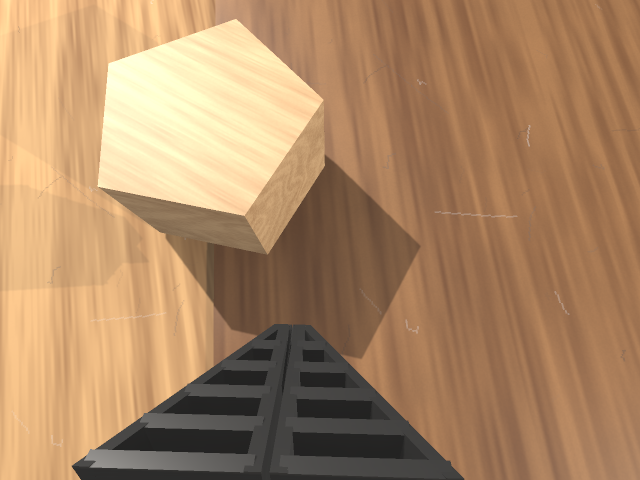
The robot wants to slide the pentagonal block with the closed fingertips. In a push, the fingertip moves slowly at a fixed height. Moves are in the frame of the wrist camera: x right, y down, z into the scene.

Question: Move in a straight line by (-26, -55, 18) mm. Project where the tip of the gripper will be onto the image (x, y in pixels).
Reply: (219, 153)

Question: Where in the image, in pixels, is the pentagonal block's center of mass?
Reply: (221, 148)

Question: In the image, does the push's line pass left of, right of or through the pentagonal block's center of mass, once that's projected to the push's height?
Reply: Through it

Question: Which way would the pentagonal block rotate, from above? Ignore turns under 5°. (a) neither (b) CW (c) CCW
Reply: a
